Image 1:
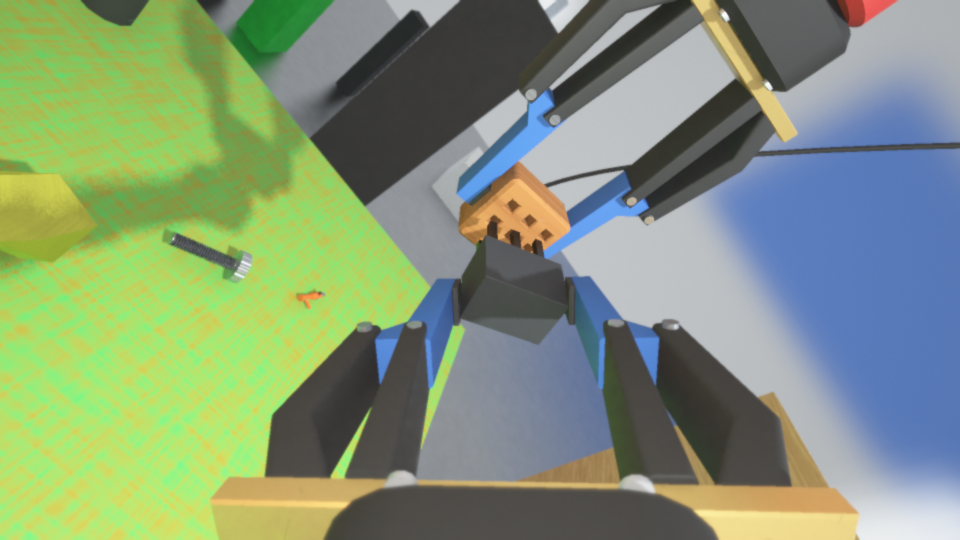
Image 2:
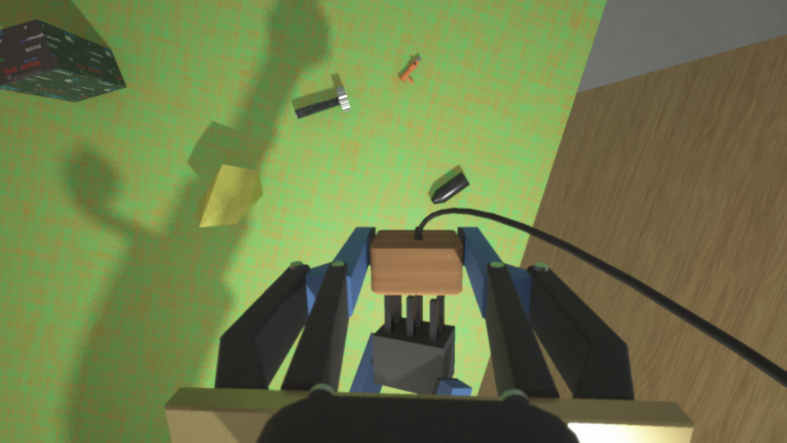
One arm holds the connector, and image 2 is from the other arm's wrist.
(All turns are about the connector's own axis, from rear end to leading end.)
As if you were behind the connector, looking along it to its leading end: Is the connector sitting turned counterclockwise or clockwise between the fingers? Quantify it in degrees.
clockwise, 29°
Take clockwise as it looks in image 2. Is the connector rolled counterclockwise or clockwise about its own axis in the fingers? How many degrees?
counterclockwise, 29°
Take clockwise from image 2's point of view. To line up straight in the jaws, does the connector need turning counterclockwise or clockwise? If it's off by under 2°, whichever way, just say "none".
clockwise
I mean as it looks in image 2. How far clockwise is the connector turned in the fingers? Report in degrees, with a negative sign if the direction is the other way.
-29
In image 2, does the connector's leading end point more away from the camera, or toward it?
toward
